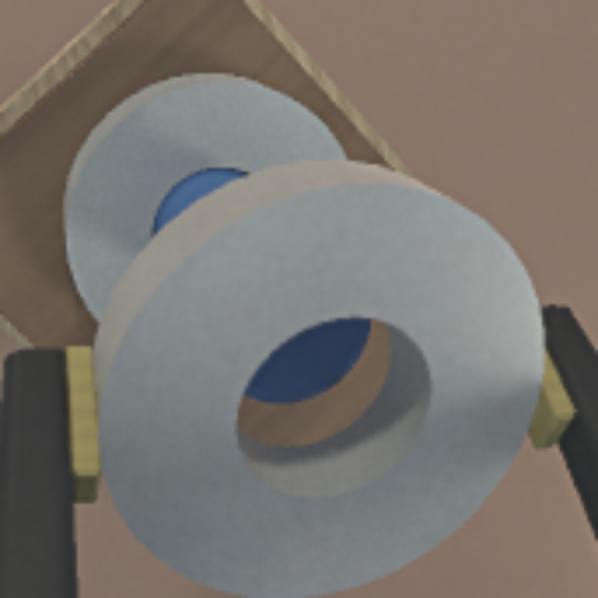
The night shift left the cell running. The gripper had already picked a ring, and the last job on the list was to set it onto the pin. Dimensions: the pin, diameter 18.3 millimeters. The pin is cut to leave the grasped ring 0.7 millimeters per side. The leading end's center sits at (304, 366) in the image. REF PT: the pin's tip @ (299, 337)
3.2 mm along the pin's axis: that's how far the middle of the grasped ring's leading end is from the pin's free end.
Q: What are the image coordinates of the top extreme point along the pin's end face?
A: (303, 276)

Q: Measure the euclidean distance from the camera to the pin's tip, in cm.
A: 10.8 cm

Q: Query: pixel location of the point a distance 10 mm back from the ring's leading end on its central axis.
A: (333, 406)

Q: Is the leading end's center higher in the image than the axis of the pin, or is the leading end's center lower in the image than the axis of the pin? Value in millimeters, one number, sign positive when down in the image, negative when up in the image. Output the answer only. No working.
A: 2.1

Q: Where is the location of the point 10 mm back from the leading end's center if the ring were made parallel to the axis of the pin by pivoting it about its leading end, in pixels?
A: (333, 406)

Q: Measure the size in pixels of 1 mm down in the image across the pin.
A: 8.4

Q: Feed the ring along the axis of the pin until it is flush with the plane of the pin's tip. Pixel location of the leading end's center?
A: (296, 355)

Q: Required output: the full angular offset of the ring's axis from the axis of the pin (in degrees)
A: 0.1
